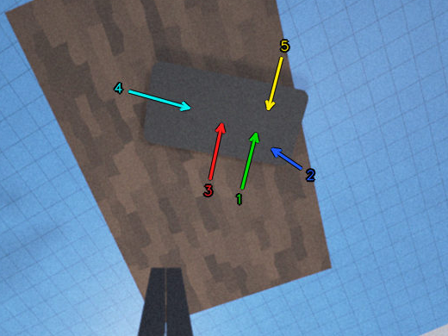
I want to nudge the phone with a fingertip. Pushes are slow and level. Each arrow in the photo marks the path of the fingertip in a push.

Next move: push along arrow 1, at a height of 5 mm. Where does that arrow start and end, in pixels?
From [242, 188] to [255, 134]

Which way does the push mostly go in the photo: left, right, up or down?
up

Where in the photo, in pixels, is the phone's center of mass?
[224, 117]

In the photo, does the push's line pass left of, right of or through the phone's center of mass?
Right of it

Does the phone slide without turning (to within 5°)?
No.
